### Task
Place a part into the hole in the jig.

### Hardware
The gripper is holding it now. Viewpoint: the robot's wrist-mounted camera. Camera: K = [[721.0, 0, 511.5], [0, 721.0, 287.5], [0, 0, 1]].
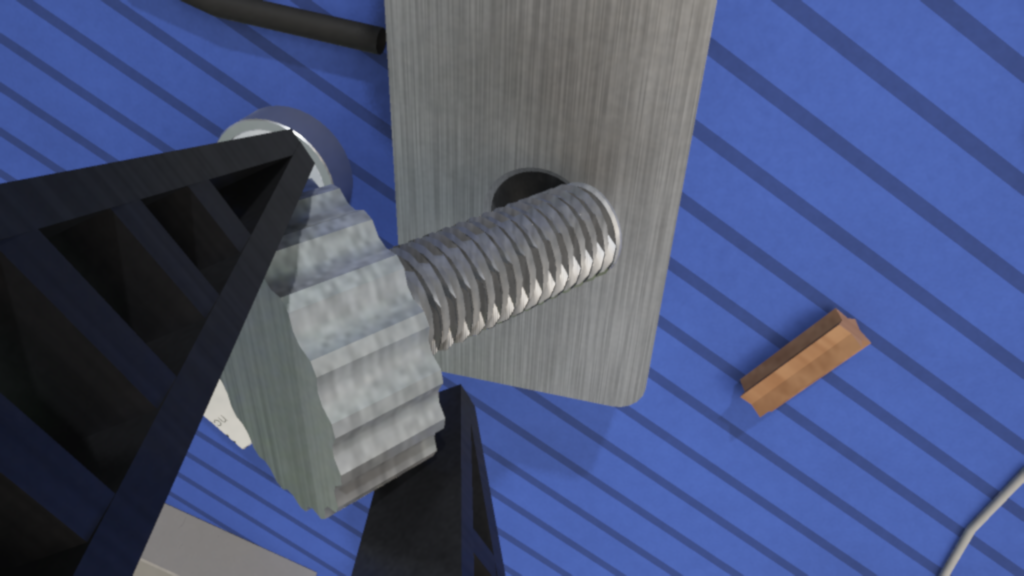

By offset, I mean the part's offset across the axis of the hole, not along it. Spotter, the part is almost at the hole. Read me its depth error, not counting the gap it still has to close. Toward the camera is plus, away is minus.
+8.6 mm

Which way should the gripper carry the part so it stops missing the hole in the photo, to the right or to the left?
It should carry it to the left.

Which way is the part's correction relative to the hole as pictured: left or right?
Left

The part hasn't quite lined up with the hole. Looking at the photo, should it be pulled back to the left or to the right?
It should be pulled back to the left.

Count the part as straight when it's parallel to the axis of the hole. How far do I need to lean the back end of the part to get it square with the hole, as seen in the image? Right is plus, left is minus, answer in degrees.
32°

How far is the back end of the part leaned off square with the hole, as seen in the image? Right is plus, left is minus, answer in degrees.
-32°
